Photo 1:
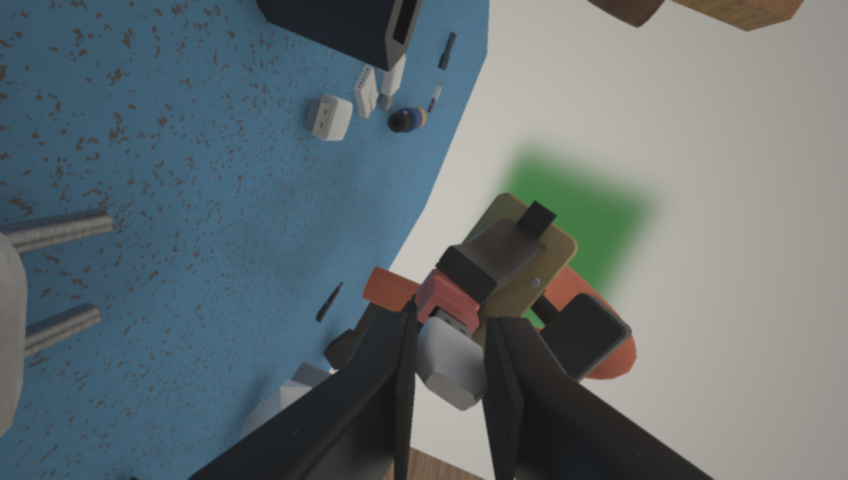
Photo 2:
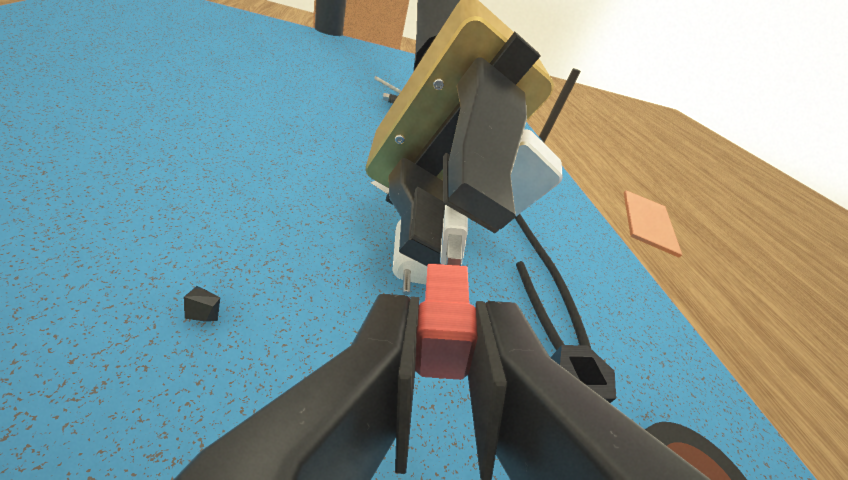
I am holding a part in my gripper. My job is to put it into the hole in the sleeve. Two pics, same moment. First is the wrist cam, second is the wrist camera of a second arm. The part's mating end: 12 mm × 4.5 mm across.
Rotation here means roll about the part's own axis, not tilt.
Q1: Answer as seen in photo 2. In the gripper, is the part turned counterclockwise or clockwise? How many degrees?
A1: 32.0° counterclockwise
